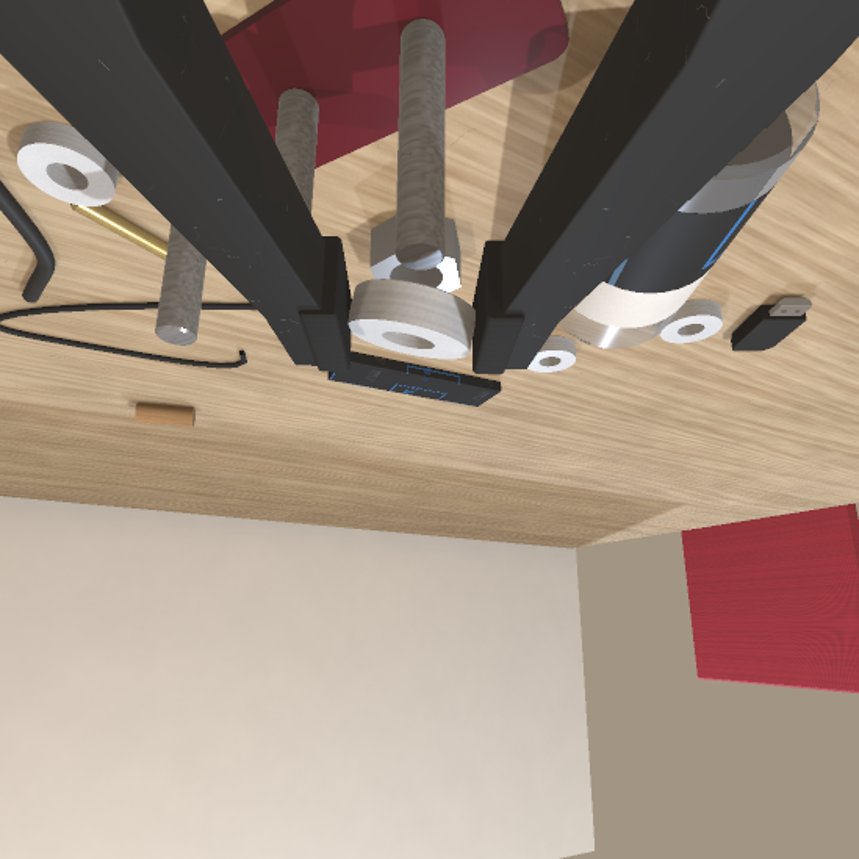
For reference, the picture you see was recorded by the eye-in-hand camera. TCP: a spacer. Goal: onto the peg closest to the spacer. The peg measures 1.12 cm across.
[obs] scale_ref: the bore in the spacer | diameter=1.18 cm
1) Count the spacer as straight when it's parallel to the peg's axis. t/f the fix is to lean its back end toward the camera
true
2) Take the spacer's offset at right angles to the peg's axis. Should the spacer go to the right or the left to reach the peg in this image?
The right
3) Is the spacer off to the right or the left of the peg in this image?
The left
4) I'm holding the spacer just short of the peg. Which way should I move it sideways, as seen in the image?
Right.
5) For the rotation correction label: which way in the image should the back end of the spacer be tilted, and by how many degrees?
Right, 11°
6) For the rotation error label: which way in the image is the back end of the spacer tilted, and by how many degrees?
Left, 11°
